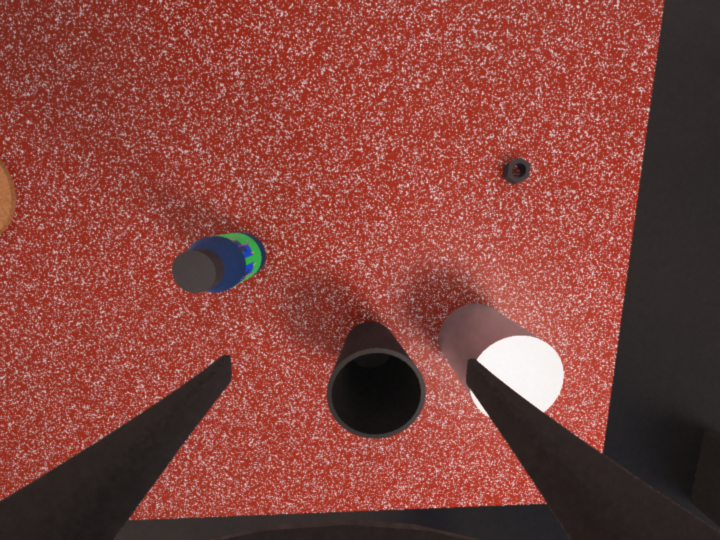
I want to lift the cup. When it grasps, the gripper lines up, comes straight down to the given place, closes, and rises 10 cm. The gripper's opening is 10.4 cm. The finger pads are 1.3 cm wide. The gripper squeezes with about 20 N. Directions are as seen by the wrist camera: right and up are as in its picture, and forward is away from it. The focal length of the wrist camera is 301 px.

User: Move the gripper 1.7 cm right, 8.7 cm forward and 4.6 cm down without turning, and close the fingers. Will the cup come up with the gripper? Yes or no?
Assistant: Yes

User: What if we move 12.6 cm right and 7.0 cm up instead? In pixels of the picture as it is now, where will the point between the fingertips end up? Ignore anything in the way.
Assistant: [635, 210]

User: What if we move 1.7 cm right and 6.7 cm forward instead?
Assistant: [378, 335]

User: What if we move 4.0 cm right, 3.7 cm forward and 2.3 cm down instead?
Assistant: [423, 387]

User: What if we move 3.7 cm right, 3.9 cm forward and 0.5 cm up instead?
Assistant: [417, 338]
